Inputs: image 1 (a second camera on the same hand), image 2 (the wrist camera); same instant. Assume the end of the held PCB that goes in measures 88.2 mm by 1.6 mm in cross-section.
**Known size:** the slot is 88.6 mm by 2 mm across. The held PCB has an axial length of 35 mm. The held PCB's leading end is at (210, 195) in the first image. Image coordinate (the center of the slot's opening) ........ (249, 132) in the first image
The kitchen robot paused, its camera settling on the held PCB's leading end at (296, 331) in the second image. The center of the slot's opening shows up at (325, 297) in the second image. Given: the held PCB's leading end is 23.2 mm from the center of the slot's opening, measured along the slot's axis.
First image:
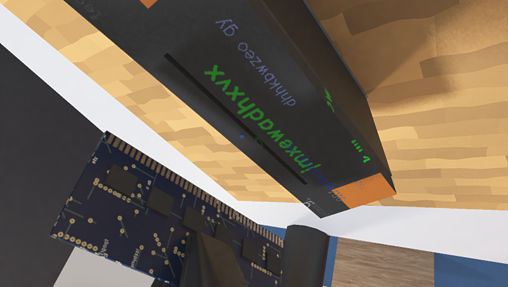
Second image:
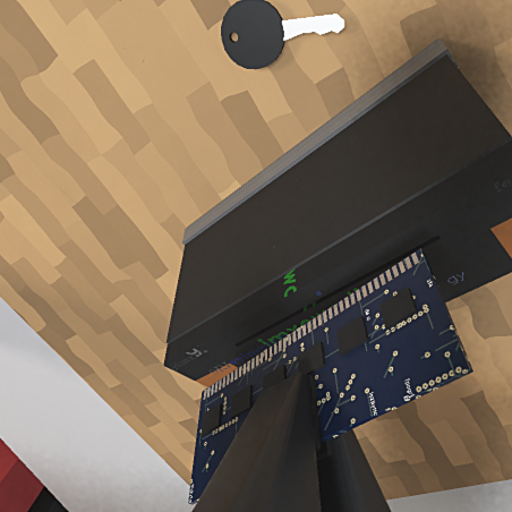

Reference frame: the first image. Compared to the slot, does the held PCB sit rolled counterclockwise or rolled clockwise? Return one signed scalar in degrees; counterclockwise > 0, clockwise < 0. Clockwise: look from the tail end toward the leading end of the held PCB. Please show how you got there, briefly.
Across its leading end, its midline runs from (111, 134) to (280, 239)
Matched to the slot, that would run from (118, 129) to (273, 240)
So it's rolled about 5° counterclockwise
=> +5
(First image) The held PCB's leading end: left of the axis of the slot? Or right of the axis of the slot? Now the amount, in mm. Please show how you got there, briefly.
Leading end at (210, 195), slot at (249, 132)
Gap along the axis ≈ 23.2 mm
Pushed straight in, it lands at (216, 149)
Its miss has a component of 31.1 px left
Scale that way ≈ 2.43 px/mm
Offset = 31.1 / 2.43 = 12.8 mm
=> 12.8 mm left
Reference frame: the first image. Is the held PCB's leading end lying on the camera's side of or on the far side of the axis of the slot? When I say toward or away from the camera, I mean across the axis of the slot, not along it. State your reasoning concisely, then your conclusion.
The first image: leading end at (210, 195), slot at (249, 132)
The second image: leading end at (296, 331), slot at (325, 297)
Let g be the gap along the axis, d the offset away from the first image's camera, and s the offset to the right in the first image
s ≈ -12.8 mm
In the first image it looks 24.6 mm out along the axis: 0.72 g + 0.69 d + 0.05 s = 24.6
In the second image it looks -9.7 mm across the axis (right is positive): -0.98 d - 0.19 s = -9.7
Solving: g = 23.2 mm, d = 12.4 mm
=> far side
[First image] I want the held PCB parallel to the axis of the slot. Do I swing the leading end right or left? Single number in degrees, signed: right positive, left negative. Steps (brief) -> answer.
Leading end at (210, 195)
10 mm back along its center line: (206, 219)
If it were straight, that would be at (207, 219)
The difference has a component of 1.6 px left
At about 2.82 px/mm, that's 1.6 / 2.82 = 0.6 mm
Its tail end leans asin(0.6 / 10) = 3° that way, so its leading end points right
=> -3
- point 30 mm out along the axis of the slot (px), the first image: (246, 195)
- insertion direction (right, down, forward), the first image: [0.03, -0.74, 0.68]
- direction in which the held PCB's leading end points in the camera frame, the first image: [0.08, -0.73, 0.68]
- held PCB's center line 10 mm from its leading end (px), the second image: (298, 360)
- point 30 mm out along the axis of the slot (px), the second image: (335, 374)
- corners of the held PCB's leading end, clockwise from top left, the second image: (206, 388), (413, 252), (416, 255), (209, 390)
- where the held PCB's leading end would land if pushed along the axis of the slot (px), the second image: (292, 273)
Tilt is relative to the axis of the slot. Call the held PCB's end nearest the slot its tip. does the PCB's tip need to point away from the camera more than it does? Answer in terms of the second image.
no
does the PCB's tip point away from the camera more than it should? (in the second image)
yes
